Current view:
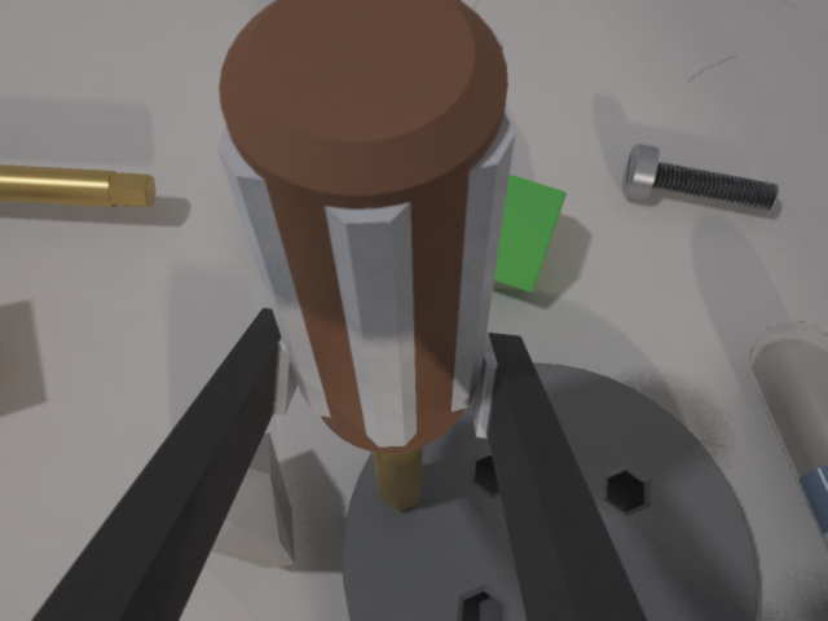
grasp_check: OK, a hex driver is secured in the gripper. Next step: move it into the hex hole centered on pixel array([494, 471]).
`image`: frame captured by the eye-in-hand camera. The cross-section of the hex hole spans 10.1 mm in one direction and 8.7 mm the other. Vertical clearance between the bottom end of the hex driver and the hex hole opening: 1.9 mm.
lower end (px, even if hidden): (401, 491)
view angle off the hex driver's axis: 16 degrees
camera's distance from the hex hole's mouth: 20.0 cm
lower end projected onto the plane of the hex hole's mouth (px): (401, 493)
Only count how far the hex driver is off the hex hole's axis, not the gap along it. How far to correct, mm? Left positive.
-19 mm
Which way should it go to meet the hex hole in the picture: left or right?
Right
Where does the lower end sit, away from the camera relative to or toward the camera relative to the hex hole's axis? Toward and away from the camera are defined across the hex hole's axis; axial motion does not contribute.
toward
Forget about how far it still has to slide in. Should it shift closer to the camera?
No
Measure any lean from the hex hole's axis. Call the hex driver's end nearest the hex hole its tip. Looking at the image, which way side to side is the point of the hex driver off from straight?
Right
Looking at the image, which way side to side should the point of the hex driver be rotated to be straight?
Left
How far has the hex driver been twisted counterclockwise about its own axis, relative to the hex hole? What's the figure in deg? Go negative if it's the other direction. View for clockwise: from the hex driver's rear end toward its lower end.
2
